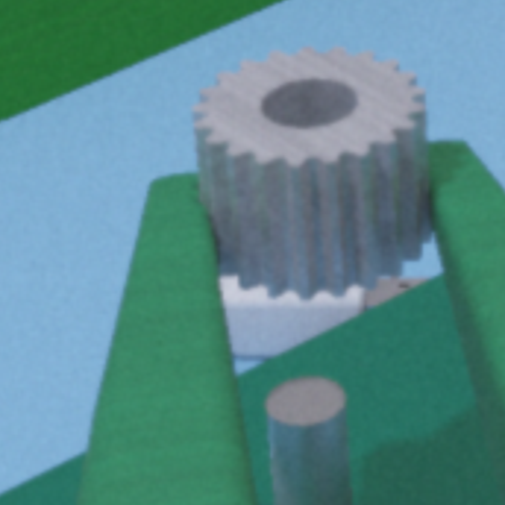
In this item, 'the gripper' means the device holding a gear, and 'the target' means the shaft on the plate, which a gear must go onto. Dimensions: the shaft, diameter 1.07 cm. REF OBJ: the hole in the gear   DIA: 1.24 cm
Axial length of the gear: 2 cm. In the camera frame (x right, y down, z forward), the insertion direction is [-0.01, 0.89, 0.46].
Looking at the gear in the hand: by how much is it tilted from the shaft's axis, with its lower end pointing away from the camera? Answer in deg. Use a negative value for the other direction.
0.0

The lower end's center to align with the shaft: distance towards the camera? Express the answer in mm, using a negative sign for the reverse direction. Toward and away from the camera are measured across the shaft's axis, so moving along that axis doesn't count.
-3.3

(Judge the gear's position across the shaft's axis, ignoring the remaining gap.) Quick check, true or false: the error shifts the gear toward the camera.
True
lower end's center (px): (319, 235)
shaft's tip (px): (305, 400)
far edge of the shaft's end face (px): (304, 377)
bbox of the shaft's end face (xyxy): [266, 377, 345, 424]
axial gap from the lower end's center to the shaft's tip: 28.7 mm
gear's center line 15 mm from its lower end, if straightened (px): (312, 137)
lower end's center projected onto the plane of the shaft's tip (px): (332, 412)
